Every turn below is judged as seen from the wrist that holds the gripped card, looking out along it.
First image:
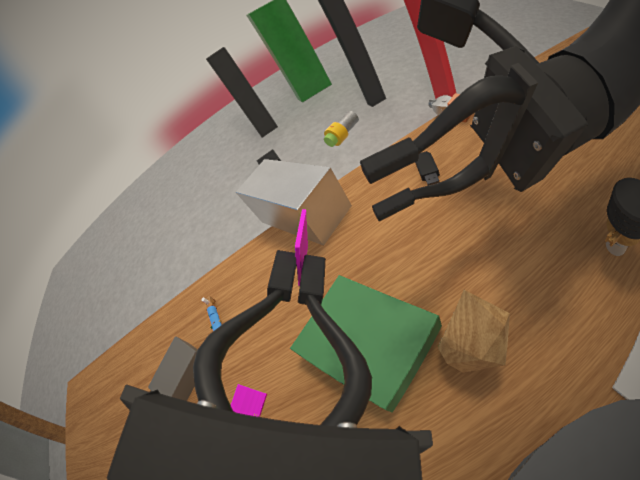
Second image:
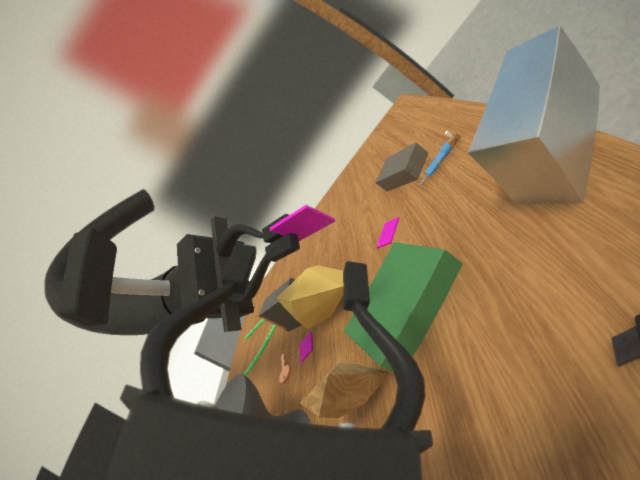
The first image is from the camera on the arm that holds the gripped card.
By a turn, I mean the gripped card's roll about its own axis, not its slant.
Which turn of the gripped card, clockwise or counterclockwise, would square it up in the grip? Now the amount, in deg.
10 degrees clockwise
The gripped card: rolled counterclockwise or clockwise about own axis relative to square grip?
counterclockwise
